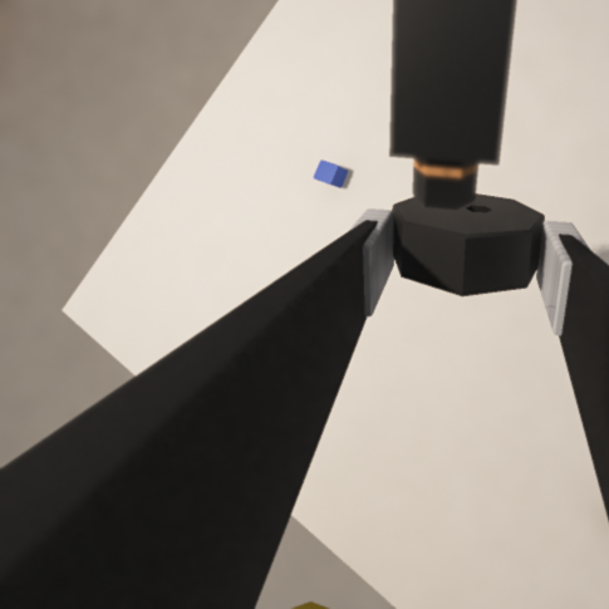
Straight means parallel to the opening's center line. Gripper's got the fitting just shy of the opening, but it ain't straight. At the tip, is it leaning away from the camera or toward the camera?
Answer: Away

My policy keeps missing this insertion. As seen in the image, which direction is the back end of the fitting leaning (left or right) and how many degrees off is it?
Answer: Right, 2 degrees

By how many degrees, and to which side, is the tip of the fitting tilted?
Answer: 2° to the left

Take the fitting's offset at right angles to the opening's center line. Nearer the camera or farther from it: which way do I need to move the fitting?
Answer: Farther from it.

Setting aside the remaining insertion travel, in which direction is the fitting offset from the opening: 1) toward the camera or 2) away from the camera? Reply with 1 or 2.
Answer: 1

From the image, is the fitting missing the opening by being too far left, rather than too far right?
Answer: Yes
